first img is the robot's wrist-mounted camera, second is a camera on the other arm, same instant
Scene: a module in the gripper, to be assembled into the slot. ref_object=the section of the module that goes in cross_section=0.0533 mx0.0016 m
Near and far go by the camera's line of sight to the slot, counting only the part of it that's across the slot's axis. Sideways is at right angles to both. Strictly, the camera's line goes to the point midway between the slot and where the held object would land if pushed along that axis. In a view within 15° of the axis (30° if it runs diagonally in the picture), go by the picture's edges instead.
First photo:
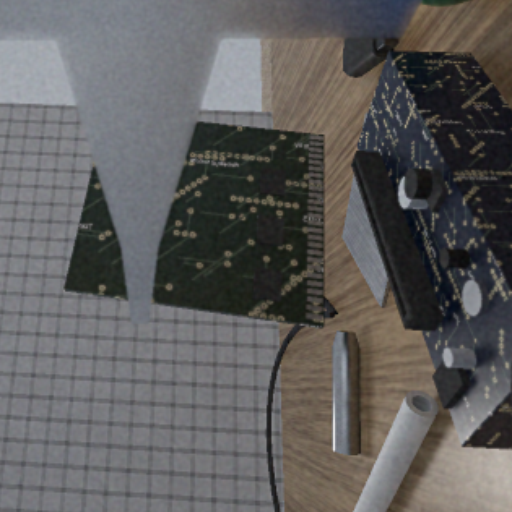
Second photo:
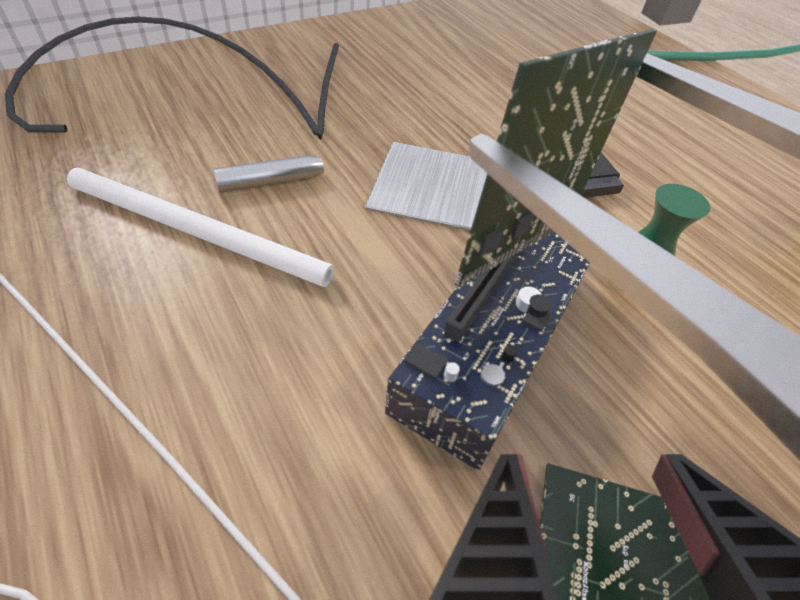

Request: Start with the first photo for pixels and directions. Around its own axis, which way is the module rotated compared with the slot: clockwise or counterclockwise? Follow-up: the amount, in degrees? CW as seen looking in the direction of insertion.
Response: Clockwise, 17 degrees

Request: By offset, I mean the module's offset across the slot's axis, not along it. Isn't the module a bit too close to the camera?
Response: Yes

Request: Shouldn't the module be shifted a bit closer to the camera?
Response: No

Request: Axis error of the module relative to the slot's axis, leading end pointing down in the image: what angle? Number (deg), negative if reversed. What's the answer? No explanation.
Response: 5

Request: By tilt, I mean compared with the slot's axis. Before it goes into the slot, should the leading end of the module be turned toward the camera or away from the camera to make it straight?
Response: away

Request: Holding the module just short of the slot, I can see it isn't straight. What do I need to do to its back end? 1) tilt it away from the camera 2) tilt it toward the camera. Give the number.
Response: 2

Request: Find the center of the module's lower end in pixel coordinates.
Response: [323, 223]

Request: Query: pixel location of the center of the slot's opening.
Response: [376, 228]

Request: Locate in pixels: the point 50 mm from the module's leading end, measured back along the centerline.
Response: [125, 198]

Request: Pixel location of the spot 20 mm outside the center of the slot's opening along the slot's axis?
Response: [298, 225]

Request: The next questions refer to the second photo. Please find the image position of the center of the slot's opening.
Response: [494, 269]

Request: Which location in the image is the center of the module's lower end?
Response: [515, 252]

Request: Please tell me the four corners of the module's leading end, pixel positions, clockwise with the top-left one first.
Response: [456, 283], [562, 222], [566, 225], [460, 287]

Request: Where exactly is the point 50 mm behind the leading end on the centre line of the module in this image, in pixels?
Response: [578, 91]

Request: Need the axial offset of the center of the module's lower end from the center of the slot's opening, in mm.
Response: 16 mm

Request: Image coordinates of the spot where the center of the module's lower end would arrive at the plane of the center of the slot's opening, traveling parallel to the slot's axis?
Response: [504, 285]

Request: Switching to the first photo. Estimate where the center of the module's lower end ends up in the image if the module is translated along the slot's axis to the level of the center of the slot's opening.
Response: [387, 226]

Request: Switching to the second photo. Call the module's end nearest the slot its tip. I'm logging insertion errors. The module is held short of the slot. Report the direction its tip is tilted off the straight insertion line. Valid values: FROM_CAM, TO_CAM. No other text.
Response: TO_CAM
